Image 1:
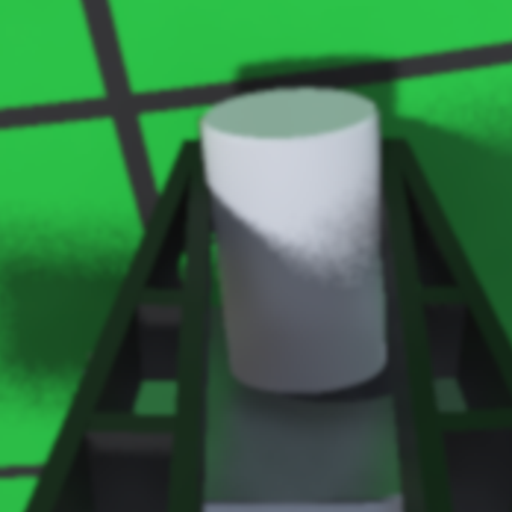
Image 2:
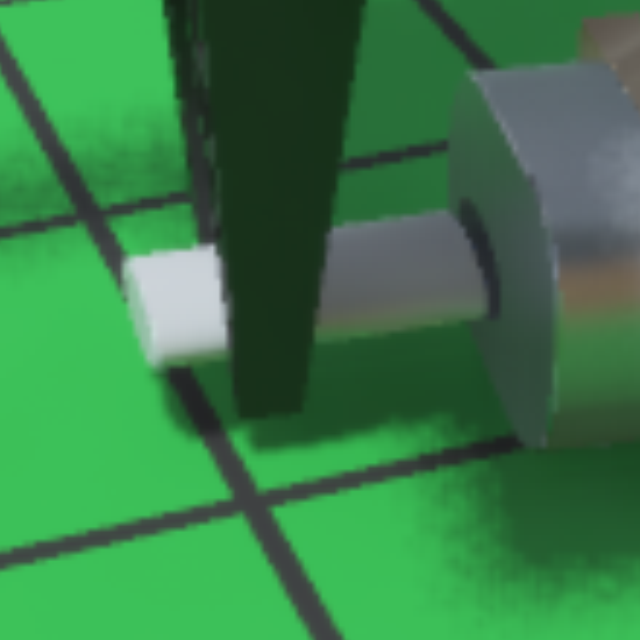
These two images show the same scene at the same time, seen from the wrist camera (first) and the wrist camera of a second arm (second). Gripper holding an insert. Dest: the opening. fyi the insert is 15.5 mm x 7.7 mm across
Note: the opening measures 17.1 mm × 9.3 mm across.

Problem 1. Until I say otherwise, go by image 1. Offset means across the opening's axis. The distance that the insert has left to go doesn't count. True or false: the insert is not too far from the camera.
True
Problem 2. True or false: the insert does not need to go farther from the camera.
False
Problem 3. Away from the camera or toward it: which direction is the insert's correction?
Away from the camera.
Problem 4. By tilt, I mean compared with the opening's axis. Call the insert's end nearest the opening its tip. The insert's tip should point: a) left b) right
a
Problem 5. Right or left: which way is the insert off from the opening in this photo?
It's off to the left.
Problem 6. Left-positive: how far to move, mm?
-3 mm
